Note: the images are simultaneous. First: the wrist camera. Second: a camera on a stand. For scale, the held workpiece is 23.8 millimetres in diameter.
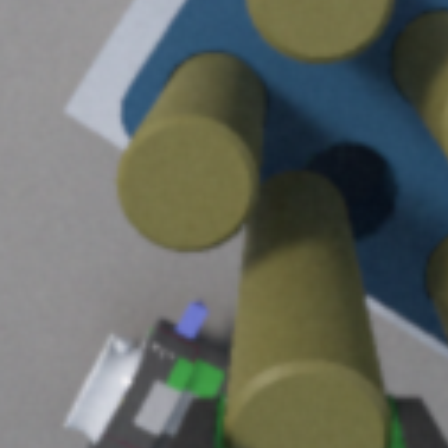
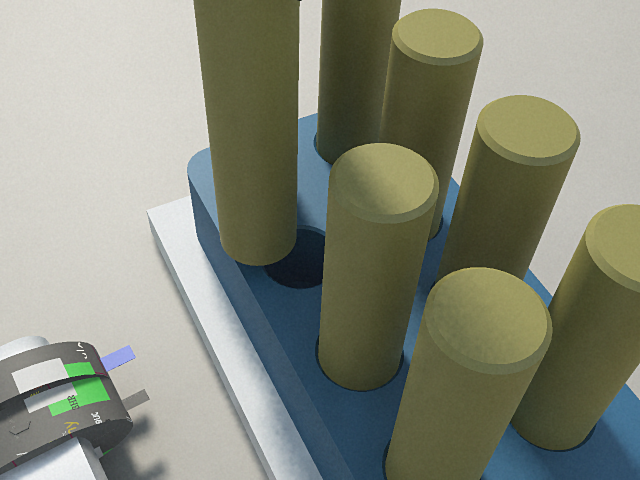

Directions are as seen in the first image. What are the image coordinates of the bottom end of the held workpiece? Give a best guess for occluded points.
x=296, y=216
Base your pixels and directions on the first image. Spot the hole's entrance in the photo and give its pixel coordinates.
x=348, y=192
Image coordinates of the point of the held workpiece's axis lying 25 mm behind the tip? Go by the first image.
x=298, y=252
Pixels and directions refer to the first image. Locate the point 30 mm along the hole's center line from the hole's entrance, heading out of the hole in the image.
x=358, y=231
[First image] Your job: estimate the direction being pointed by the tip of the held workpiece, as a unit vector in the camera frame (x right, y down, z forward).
[-0.01, -0.27, 0.96]
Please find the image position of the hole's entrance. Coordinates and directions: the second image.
x=300, y=255
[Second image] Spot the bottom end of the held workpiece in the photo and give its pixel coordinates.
x=258, y=238
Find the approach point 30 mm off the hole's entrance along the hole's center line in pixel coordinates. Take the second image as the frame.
x=301, y=191
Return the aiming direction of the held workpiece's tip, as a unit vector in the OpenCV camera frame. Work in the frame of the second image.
[-0.03, 0.63, 0.78]
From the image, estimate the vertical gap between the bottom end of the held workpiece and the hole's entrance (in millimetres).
6 mm
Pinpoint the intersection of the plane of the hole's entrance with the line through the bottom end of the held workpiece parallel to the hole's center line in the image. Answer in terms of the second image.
x=259, y=249
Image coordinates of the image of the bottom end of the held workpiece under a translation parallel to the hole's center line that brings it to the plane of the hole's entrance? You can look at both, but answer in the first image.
x=296, y=209
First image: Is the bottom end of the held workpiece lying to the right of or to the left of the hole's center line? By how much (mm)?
Left, 13 mm
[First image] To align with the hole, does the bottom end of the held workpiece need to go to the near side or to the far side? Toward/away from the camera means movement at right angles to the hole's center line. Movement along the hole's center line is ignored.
Near side
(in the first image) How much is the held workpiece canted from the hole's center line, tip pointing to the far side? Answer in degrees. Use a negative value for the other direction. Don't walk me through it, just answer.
0.0
